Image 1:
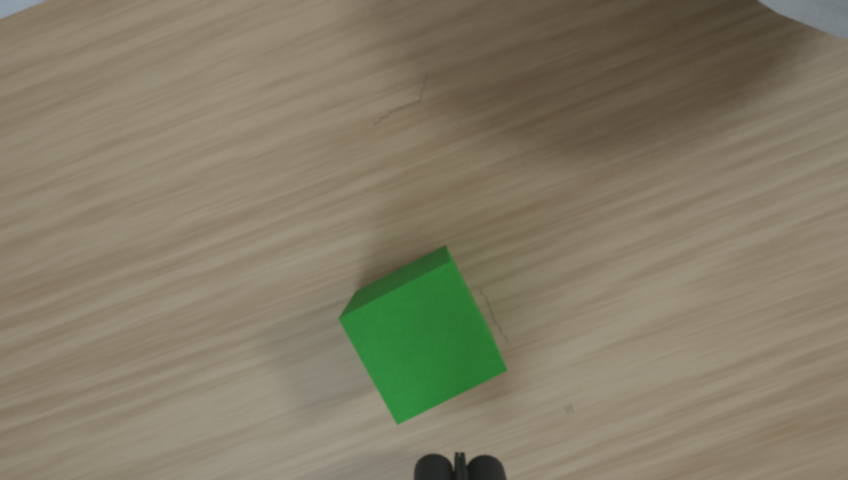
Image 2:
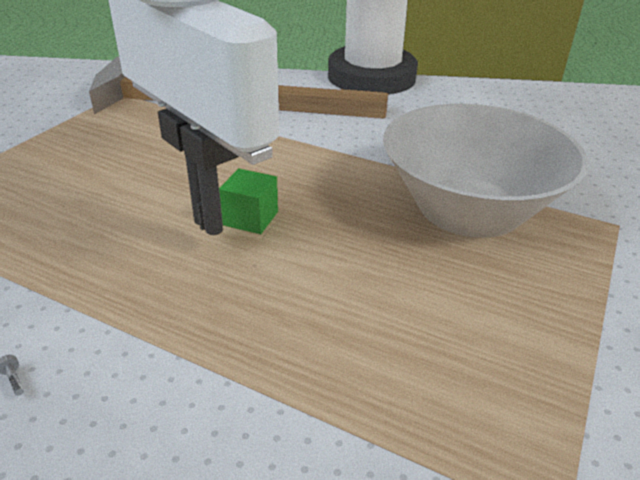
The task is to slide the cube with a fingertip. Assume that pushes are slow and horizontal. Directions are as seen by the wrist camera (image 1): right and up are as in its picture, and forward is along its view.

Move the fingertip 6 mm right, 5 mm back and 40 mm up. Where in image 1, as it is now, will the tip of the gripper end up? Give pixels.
[486, 319]

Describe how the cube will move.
It slides, and turns counterclockwise by about 30° (seen from above).
